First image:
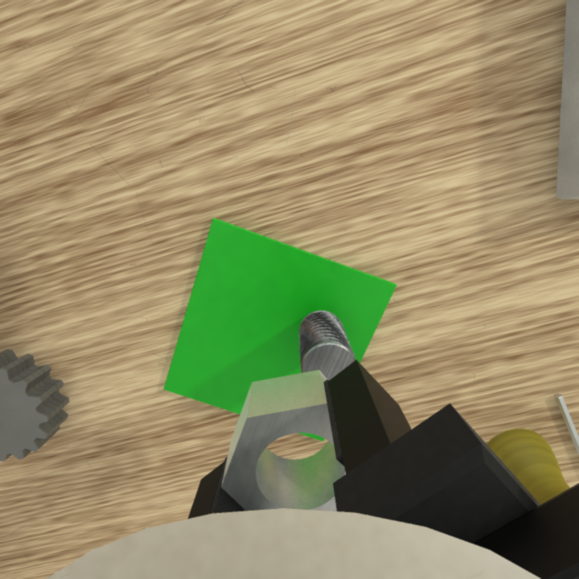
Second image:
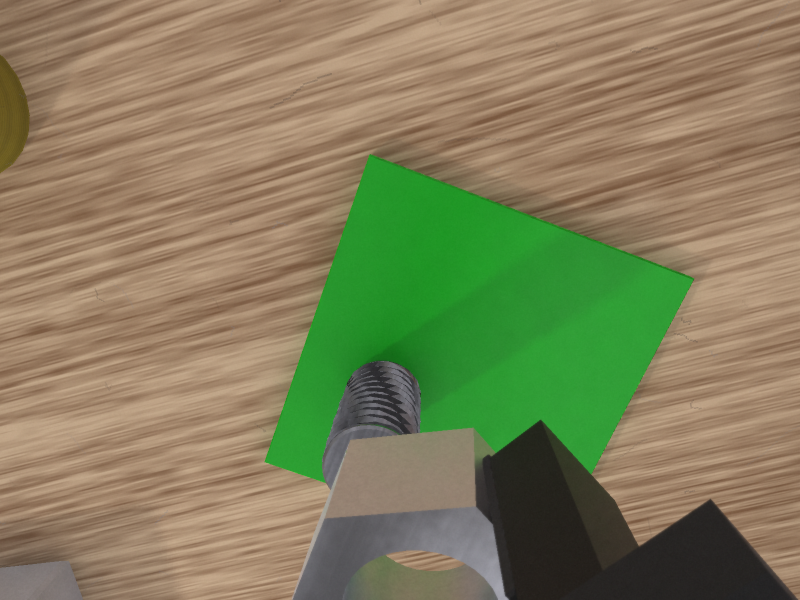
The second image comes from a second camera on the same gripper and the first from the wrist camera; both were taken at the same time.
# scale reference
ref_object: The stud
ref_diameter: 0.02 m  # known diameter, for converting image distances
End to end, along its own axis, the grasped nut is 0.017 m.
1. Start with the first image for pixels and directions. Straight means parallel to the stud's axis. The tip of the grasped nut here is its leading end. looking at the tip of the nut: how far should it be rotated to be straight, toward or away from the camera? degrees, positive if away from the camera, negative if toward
-4°
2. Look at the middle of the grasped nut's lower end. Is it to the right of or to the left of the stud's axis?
Left
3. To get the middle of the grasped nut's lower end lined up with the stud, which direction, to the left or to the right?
Right
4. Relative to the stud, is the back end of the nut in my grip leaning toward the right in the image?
Yes
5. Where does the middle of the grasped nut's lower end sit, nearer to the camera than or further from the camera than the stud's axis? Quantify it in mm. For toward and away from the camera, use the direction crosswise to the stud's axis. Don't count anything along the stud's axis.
4.5 mm further
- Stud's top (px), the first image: x=329, y=368
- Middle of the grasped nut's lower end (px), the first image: x=295, y=427
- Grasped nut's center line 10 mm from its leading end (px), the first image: x=298, y=451
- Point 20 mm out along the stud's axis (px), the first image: x=336, y=404
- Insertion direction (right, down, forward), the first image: [0.03, -0.26, 0.96]
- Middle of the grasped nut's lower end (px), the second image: x=428, y=520
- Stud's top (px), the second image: x=369, y=469
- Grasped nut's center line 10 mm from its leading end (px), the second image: x=424, y=570
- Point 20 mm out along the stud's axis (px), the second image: x=357, y=538
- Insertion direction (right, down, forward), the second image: [0.03, -0.26, 0.96]
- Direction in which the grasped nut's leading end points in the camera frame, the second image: [0.09, -0.34, 0.94]
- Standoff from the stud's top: 22.7 mm
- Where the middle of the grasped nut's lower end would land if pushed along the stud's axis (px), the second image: x=428, y=445
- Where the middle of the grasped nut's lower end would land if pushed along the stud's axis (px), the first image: x=295, y=383
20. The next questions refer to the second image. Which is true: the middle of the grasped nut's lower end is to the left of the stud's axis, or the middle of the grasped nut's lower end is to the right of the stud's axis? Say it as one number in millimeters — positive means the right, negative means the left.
11.1
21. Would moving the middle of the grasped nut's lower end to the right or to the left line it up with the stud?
Left
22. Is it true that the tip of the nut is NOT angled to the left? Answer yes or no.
yes
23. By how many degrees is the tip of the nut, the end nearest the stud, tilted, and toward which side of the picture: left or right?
3° to the right
